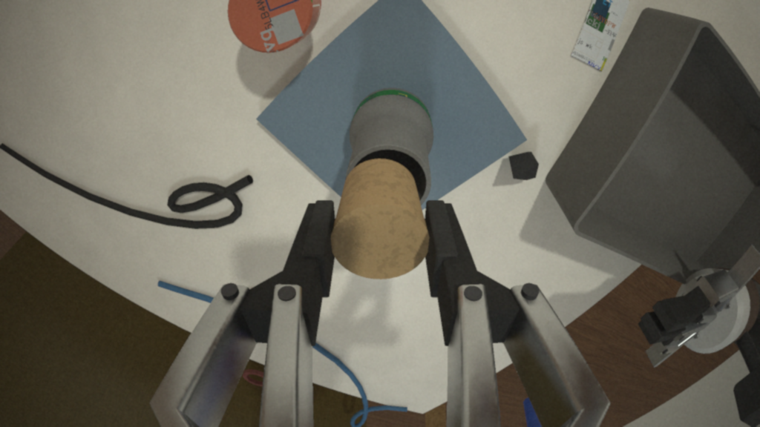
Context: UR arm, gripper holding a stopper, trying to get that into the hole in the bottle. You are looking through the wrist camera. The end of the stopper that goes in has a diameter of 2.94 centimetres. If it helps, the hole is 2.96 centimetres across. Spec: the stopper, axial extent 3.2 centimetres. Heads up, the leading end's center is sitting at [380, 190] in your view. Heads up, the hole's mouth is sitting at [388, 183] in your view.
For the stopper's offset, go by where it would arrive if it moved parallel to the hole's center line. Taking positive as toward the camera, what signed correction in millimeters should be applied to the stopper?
+2.1 mm

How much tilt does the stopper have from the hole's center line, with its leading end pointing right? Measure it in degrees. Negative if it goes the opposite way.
-3

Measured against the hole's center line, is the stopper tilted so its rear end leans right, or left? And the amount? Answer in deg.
right, 3°

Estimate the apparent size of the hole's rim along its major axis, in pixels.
76 px

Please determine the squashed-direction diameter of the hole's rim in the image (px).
65 px

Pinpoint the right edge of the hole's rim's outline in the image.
[426, 187]

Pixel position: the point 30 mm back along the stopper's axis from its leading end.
[380, 241]

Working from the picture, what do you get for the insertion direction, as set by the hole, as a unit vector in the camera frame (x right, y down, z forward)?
[0.05, -0.58, 0.81]

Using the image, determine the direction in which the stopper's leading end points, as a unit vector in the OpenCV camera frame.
[0.00, -0.59, 0.81]

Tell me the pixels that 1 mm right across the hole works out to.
2.6

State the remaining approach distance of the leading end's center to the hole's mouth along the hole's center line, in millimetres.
2.4 mm

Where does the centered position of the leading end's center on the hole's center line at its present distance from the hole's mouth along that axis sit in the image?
[388, 187]

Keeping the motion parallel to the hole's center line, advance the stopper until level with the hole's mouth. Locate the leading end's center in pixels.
[380, 187]
